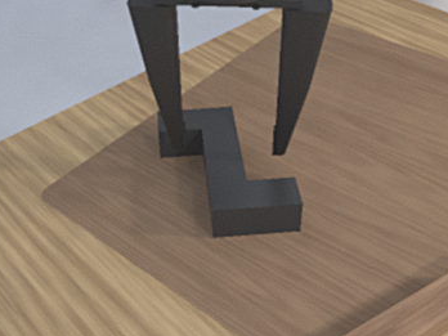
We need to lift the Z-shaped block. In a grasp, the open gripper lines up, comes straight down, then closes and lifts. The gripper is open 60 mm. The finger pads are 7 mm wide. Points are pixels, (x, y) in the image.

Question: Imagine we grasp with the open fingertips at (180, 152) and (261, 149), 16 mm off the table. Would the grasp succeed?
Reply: Yes
